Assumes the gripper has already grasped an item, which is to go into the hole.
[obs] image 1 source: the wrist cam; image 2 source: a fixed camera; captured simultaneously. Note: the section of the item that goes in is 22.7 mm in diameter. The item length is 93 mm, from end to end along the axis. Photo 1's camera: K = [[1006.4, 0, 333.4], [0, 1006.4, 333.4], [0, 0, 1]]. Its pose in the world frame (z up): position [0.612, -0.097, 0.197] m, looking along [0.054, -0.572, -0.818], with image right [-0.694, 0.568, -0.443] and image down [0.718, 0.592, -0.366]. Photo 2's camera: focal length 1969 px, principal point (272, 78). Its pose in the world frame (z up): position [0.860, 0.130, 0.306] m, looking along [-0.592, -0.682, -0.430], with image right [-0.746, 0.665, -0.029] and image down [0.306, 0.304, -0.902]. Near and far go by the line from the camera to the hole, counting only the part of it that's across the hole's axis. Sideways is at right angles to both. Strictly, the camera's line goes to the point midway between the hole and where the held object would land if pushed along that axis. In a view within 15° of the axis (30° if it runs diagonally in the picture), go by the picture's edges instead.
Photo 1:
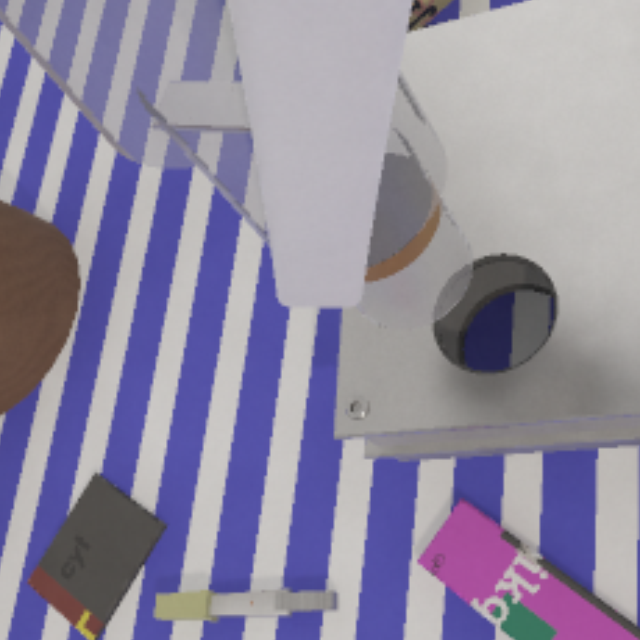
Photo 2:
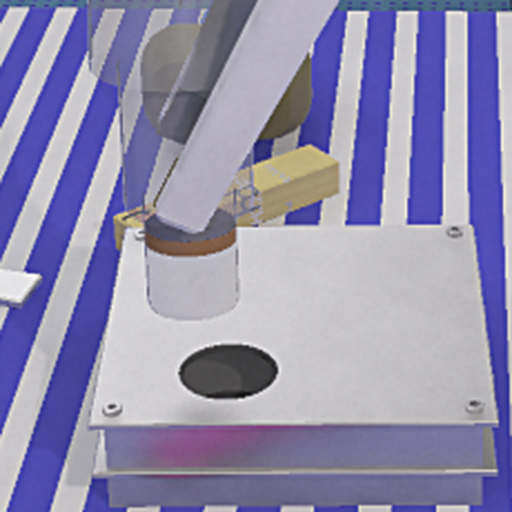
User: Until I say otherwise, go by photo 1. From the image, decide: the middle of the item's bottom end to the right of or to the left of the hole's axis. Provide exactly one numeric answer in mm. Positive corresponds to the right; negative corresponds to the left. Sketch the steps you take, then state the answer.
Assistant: Bottom at (414, 277), hole at (493, 312)
Gap along the axis ≈ 21.0 mm
Pushed straight in, it lands at (455, 321)
Its miss has a component of 34.4 px to the left
Scale that way ≈ 5.2 px/mm
Offset = 34.4 / 5.2 = 6.6 mm
Answer: -6.6

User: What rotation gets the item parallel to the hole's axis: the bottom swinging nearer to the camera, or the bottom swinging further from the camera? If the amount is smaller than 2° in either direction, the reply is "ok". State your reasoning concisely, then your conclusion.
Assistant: Bottom at (414, 277)
50 mm back along its center line: (281, 92)
If it were straight, that would be at (277, 127)
The difference has a component of 24.8 px further from the camera
At about 5.11 px/mm, that's 24.8 / 5.11 = 4.9 mm
Its rear end leans asin(4.9 / 50) = 6° that way, so its bottom points nearer to the camera
Answer: further

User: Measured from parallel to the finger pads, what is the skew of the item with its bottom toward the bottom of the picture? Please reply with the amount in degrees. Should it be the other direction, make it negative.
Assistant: 9

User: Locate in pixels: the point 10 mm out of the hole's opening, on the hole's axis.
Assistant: (476, 292)

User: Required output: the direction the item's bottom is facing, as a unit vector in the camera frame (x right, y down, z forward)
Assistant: [0.43, 0.47, 0.77]

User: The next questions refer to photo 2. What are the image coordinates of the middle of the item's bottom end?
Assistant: (193, 301)

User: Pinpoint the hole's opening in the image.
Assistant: (228, 371)

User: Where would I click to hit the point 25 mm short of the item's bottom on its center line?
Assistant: (189, 208)

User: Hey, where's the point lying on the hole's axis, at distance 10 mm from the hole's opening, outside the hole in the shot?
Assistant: (226, 337)

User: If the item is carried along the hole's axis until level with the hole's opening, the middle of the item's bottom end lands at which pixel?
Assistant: (197, 373)

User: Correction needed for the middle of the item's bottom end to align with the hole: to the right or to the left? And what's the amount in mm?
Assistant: 7.8 mm right
